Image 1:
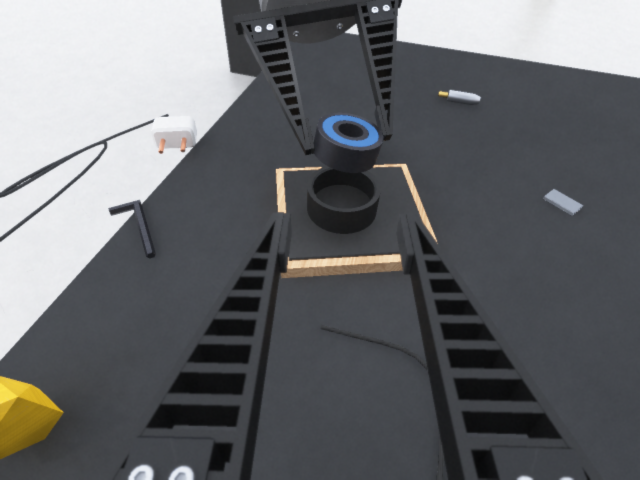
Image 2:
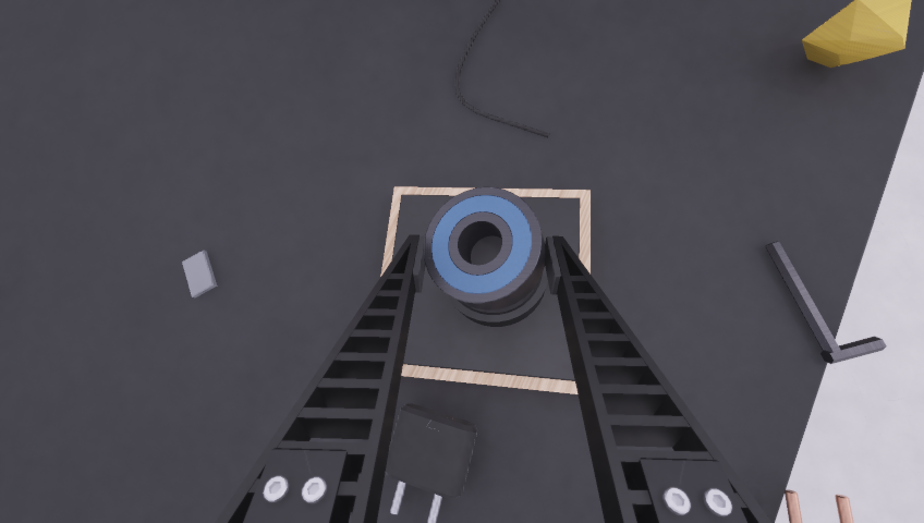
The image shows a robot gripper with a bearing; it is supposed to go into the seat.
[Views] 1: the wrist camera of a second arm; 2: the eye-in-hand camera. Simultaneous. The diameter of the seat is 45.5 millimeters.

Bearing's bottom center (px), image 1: [344, 152]
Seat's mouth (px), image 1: [344, 186]
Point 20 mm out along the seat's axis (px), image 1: [346, 164]
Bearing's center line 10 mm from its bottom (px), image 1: [348, 140]
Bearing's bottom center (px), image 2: [490, 255]
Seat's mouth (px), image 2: [492, 265]
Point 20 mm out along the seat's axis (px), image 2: [489, 253]
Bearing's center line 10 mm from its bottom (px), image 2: [484, 248]
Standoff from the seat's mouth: 27.5 mm
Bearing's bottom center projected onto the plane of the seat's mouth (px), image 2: [494, 271]
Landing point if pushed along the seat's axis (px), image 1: [341, 183]
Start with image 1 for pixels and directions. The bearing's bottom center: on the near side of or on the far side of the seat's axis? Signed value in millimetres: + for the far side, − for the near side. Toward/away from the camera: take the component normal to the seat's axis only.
2.7
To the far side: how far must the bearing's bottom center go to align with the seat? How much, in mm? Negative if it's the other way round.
-2.7
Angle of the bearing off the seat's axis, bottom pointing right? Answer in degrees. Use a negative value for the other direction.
-8
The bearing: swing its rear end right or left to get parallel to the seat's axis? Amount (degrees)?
8° left
